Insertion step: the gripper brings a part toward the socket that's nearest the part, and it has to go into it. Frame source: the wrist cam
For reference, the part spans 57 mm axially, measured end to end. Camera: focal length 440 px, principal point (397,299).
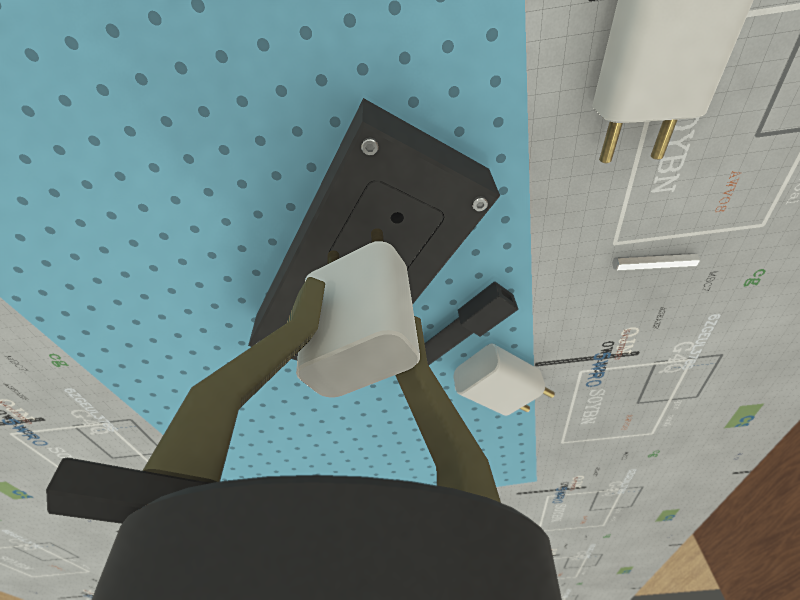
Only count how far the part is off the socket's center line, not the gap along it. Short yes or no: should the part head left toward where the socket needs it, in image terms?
No
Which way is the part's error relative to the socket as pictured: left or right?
Left
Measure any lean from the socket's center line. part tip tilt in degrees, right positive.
-3
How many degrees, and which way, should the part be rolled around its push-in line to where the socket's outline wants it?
32° counterclockwise.
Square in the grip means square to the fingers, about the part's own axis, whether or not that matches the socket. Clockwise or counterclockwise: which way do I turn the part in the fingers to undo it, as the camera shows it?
counterclockwise
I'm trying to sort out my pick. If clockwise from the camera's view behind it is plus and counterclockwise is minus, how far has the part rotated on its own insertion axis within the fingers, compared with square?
32°
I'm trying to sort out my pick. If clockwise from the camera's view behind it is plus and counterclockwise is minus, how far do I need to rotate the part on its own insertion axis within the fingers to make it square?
-32°
